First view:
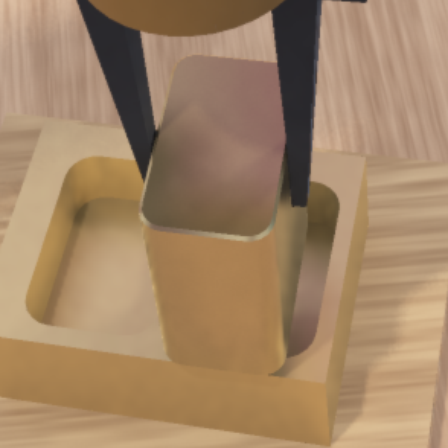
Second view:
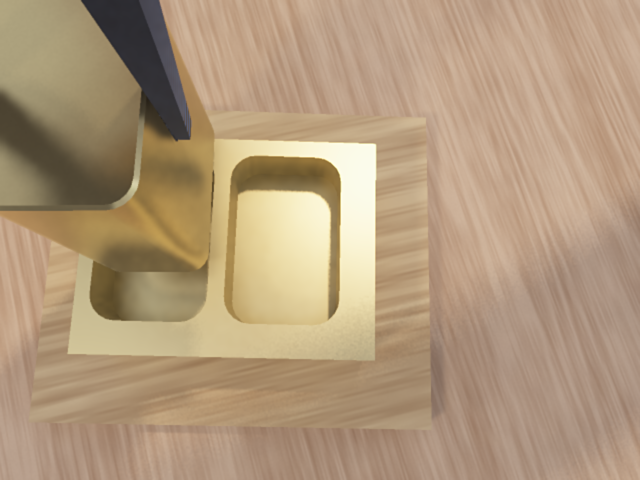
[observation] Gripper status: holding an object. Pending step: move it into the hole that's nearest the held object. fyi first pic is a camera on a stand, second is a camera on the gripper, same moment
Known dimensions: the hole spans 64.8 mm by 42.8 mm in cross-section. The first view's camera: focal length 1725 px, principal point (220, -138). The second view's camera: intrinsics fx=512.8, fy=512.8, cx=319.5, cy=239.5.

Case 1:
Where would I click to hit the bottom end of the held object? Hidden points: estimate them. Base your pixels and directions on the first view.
(237, 283)

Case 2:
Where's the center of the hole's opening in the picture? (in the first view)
(260, 261)

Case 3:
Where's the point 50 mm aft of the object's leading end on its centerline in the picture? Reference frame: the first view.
(227, 192)

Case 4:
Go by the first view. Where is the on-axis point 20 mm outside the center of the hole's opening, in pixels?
(256, 223)

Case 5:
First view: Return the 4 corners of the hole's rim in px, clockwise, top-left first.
(215, 169), (344, 185), (310, 362), (171, 342)

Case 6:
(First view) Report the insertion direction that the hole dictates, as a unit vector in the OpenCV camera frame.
[0.08, 0.73, 0.68]

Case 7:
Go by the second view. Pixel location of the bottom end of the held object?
(161, 193)

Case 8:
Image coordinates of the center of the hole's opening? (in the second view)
(153, 234)

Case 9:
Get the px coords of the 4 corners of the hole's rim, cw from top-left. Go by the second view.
(105, 150), (216, 154), (205, 322), (86, 319)

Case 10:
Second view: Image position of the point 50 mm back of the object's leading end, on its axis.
(107, 132)

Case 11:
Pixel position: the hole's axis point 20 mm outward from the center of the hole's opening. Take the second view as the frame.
(136, 221)

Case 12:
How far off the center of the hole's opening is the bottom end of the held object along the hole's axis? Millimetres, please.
8 mm

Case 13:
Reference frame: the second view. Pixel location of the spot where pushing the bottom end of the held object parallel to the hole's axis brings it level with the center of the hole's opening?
(167, 199)

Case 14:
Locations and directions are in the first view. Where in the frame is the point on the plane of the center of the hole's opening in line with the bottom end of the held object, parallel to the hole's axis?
(239, 297)

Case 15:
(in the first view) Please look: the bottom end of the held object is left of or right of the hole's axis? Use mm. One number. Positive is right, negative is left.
-8

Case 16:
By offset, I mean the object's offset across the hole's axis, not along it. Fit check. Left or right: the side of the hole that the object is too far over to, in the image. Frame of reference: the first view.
Left

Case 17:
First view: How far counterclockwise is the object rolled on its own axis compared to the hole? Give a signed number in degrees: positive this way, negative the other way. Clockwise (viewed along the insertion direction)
+1

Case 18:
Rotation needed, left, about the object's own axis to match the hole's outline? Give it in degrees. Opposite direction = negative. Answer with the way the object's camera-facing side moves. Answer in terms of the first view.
+1

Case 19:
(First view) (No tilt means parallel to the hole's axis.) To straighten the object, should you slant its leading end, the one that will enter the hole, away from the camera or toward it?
toward

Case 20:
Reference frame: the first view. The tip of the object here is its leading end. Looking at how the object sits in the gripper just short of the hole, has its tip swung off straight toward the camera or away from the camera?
Its tip has swung 3° away from the camera.

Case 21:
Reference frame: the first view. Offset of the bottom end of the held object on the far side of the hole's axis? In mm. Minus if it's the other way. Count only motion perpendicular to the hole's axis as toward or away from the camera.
-12

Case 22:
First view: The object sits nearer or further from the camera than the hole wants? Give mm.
Nearer, 12 mm.
